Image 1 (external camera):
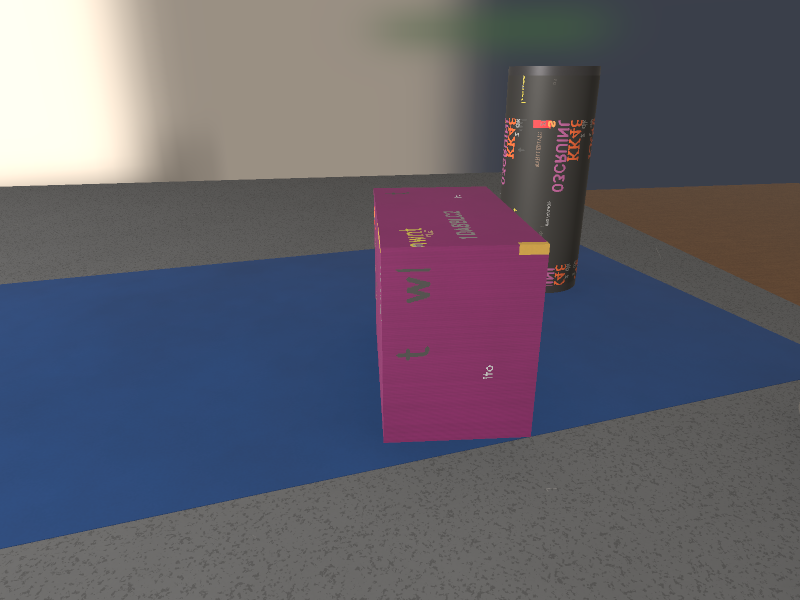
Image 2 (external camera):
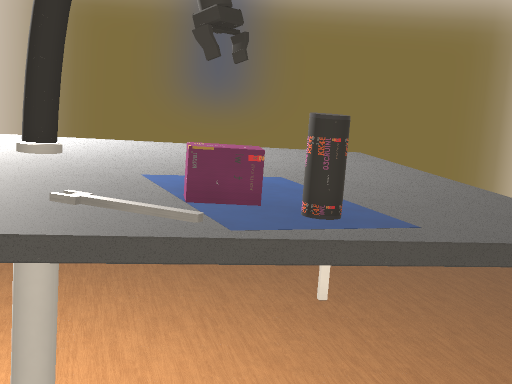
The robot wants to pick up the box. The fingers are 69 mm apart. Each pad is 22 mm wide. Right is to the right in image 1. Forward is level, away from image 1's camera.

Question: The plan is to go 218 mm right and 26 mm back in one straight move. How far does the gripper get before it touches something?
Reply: All the way
